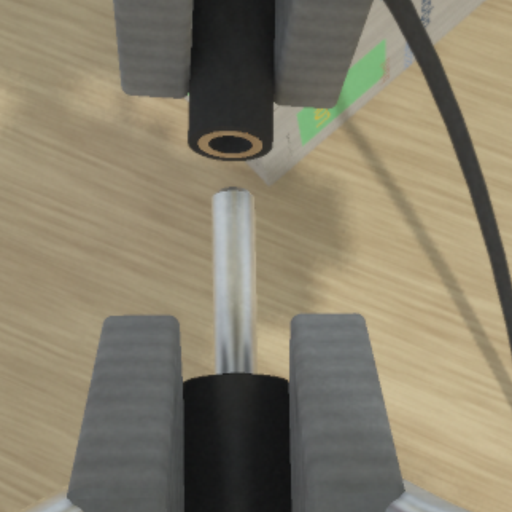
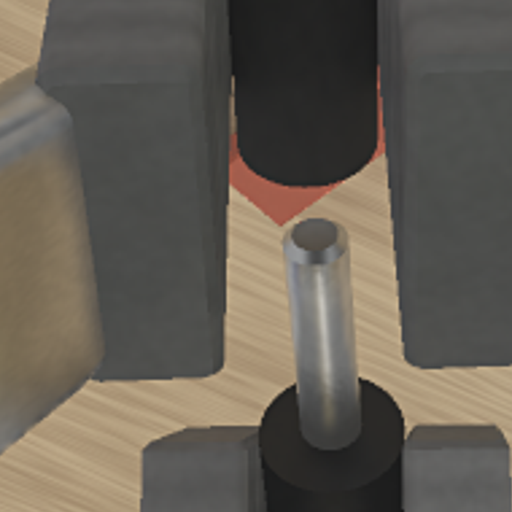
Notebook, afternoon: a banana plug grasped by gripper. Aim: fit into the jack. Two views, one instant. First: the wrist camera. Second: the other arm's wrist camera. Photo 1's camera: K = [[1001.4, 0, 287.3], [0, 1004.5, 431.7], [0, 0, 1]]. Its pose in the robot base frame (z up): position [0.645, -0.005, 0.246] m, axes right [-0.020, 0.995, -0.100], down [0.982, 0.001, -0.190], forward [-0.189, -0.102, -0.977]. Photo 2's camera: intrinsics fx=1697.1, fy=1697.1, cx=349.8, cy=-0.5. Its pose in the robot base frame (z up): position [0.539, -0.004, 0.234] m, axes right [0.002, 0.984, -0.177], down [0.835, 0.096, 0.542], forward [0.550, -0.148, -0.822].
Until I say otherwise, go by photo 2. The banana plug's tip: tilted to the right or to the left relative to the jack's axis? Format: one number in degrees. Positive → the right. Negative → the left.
-2.1

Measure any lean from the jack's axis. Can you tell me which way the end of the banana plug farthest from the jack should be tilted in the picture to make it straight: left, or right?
Left

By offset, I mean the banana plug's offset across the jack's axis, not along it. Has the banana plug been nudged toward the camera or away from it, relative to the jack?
Toward it

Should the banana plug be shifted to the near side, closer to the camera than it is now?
No

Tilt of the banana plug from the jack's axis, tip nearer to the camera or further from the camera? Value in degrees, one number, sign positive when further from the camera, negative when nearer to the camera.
0.0
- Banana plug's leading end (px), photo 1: (233, 192)
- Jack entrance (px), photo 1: (230, 144)
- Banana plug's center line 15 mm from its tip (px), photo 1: (235, 350)
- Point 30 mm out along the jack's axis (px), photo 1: (223, 456)
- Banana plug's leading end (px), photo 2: (314, 234)
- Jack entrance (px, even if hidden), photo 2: (307, 139)
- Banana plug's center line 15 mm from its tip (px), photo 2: (329, 401)
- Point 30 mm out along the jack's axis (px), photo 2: (319, 467)
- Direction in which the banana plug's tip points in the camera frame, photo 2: [-0.05, -0.80, -0.60]
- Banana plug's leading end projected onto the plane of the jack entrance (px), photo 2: (312, 164)
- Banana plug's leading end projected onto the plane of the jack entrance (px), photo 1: (234, 135)
